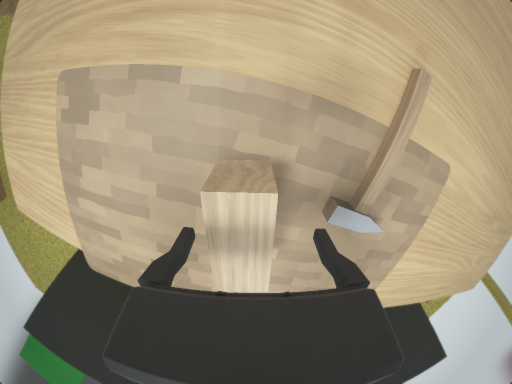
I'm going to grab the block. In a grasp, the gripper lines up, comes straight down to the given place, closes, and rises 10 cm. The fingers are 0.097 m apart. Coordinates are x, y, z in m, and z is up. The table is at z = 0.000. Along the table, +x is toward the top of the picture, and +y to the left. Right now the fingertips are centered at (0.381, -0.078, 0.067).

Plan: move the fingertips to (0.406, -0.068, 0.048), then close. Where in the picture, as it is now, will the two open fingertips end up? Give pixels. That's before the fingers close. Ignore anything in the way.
(184, 195) and (300, 197)

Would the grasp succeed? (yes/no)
yes

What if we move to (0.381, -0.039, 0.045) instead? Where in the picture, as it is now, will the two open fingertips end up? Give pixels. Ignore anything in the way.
(162, 216) and (265, 219)

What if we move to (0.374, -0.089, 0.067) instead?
(209, 240) and (324, 240)
